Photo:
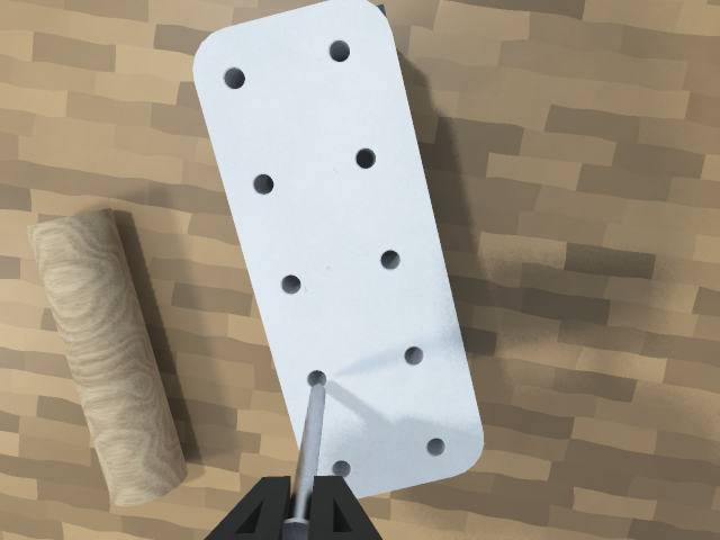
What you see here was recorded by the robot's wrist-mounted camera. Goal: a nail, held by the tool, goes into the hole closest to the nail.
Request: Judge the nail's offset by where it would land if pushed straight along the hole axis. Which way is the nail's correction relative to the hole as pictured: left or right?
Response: Left
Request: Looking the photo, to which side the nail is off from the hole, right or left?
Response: Right
